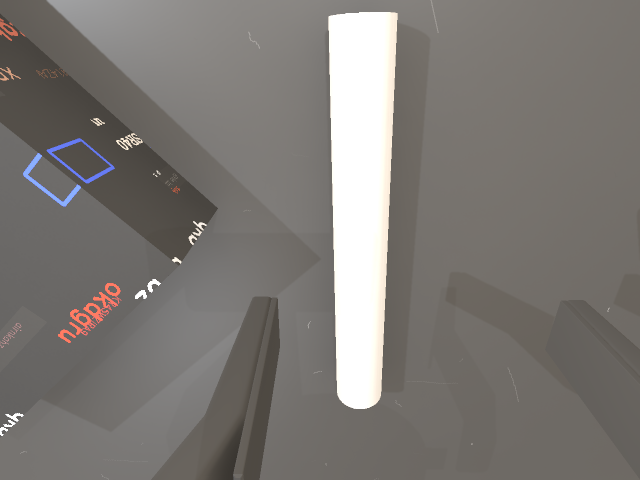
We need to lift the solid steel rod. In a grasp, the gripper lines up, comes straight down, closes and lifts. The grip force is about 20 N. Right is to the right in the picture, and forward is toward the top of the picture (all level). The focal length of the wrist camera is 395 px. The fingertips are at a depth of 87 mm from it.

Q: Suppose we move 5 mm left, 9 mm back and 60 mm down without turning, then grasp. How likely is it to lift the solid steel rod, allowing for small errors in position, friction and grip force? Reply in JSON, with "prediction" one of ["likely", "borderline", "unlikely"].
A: {"prediction": "borderline"}

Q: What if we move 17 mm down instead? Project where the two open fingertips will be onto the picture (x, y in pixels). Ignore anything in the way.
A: (286, 281) and (518, 284)

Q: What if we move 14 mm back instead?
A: (281, 369) and (536, 372)

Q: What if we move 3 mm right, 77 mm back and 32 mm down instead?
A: (304, 435) and (463, 437)

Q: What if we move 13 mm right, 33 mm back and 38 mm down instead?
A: (333, 331) and (508, 333)

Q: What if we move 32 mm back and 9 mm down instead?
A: (287, 396) and (506, 399)

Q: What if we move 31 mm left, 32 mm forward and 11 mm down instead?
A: (131, 167) and (414, 169)

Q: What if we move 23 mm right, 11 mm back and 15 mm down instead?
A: (371, 322) and (597, 324)
